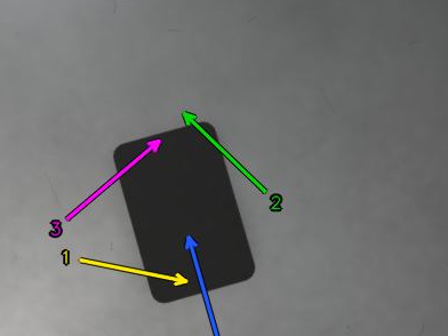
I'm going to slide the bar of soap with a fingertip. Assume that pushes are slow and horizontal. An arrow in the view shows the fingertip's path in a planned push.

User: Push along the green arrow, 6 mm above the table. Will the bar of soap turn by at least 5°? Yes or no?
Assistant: Yes
